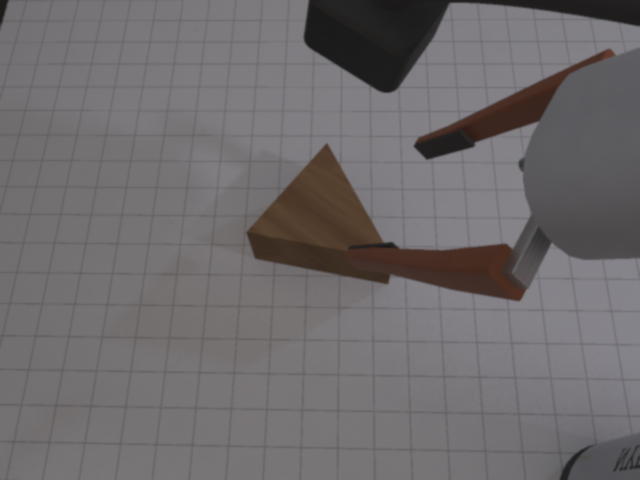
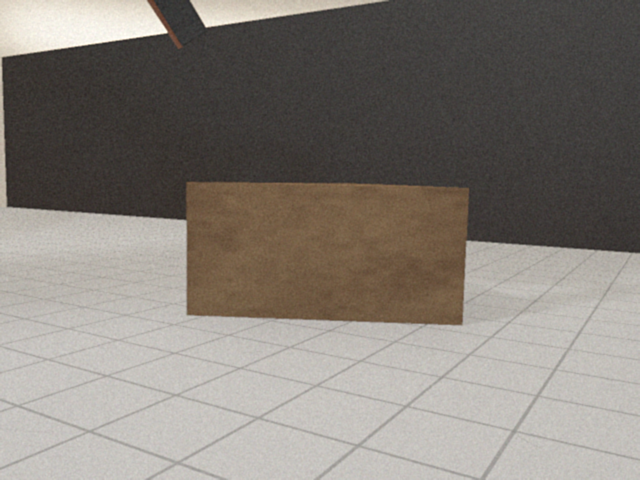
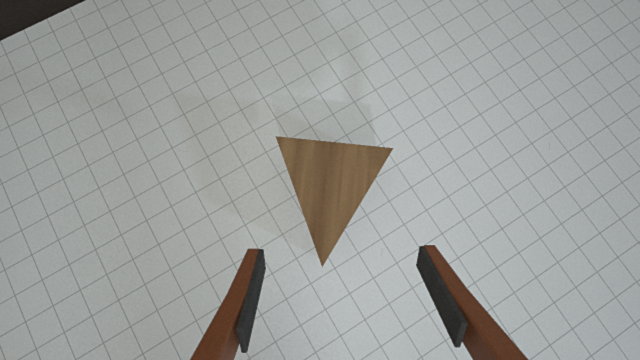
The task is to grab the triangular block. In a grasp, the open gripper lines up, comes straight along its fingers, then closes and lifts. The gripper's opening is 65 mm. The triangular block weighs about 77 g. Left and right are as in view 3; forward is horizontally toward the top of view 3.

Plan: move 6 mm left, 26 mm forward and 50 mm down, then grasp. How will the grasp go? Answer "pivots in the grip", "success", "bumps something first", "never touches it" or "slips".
slips

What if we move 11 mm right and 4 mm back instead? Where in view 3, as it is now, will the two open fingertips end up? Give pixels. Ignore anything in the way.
(290, 267) and (443, 264)

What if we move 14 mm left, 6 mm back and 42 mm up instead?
(184, 297) and (422, 292)
